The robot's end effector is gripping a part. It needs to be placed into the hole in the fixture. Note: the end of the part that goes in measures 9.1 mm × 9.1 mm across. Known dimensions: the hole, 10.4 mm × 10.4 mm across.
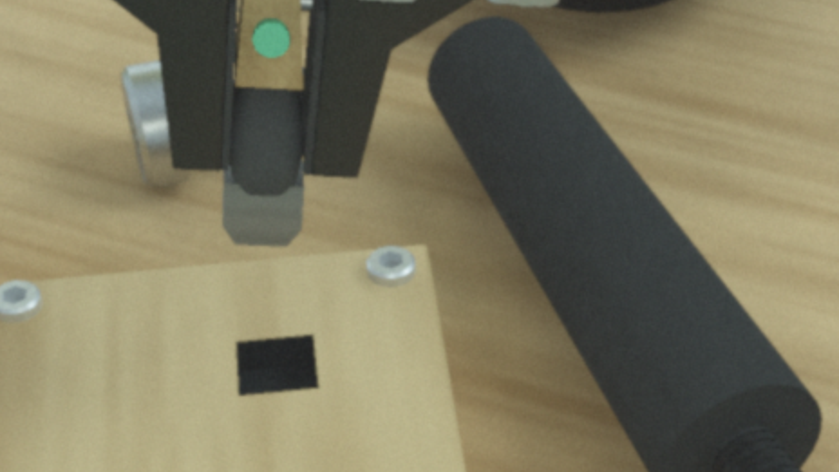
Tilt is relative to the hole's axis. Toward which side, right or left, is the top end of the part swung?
right
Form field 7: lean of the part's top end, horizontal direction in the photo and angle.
Right, 9°
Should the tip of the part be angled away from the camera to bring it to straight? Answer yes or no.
yes
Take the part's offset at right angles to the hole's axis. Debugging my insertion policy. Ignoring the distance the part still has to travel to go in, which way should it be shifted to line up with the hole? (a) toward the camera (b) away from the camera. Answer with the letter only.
b
